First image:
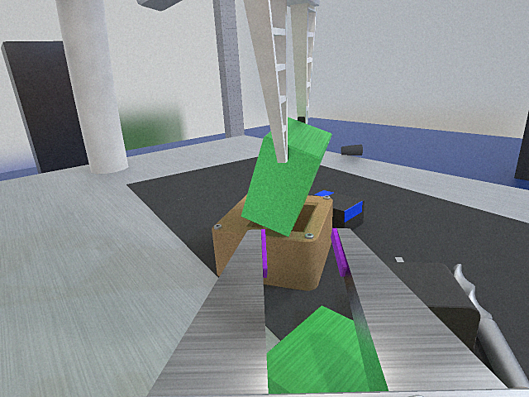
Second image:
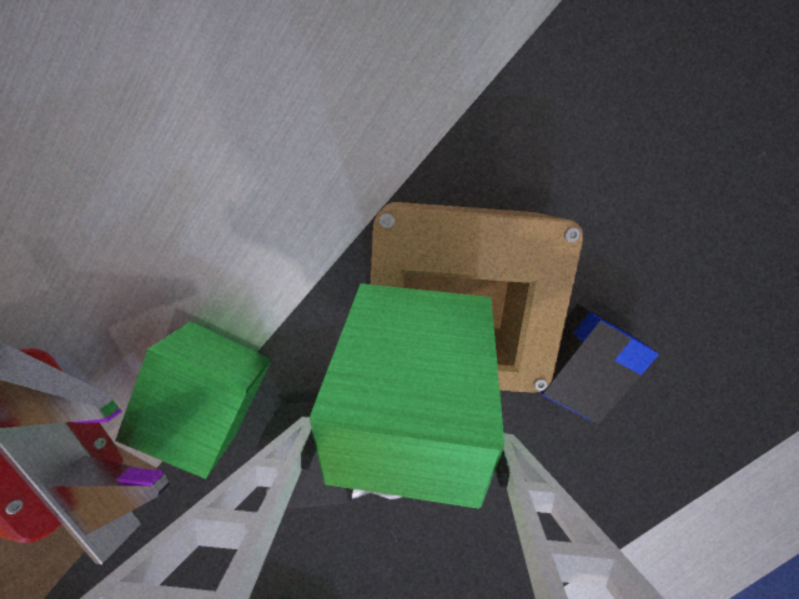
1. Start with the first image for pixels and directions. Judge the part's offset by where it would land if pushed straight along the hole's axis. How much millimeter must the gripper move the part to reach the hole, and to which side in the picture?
7.6 mm to the right
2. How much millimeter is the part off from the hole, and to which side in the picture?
7.6 mm to the left
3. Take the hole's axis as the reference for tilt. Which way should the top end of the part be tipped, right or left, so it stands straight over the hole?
It should be tipped left.
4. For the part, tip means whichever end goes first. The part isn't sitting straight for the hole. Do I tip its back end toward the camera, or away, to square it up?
Away
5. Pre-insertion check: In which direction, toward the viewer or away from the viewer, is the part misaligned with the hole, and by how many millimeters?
Toward the viewer, 16.4 mm
